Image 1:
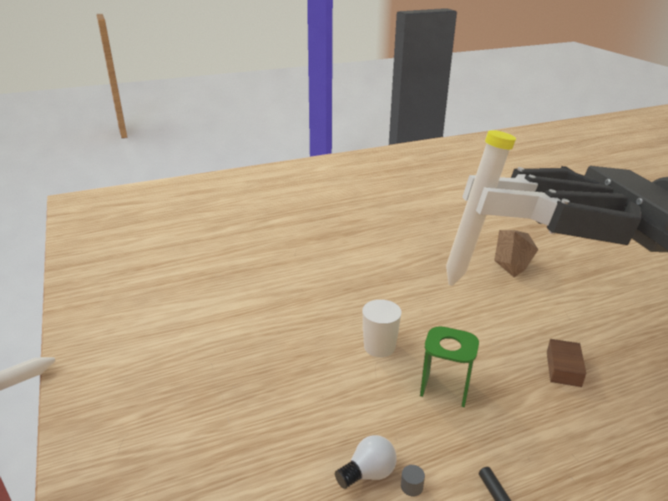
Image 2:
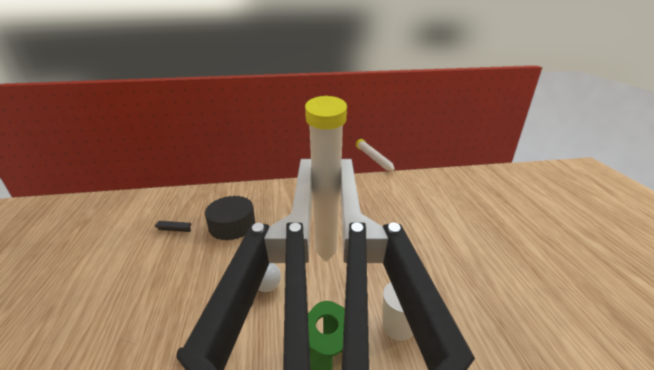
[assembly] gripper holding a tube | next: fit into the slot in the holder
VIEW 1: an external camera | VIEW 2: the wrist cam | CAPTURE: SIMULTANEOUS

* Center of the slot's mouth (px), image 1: (450, 343)
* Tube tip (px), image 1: (451, 284)
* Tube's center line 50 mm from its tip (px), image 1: (471, 224)
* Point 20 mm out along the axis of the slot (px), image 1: (453, 323)
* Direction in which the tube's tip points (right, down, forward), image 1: [-0.19, 0.86, 0.47]
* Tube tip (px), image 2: (326, 259)
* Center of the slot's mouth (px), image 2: (327, 323)
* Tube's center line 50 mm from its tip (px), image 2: (326, 207)
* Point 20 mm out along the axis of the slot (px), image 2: (327, 306)
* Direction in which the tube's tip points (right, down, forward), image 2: [0.00, 0.75, 0.67]
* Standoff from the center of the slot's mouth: 58.1 mm
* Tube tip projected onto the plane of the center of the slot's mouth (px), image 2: (326, 315)
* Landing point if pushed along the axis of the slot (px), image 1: (442, 345)
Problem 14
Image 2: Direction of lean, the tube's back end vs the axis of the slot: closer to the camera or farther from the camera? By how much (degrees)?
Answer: Closer, 11°
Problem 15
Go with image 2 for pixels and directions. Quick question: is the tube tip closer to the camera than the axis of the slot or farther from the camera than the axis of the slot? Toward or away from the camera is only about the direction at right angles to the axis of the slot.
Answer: Farther
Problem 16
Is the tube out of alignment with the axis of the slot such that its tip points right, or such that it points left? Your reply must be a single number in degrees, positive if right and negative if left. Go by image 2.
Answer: 0
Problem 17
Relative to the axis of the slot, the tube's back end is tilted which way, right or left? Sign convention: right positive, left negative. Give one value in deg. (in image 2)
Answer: 0
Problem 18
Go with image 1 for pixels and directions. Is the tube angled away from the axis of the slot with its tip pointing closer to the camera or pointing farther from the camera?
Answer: Closer
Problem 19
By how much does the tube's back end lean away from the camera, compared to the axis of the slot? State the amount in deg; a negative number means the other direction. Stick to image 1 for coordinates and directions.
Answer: 6
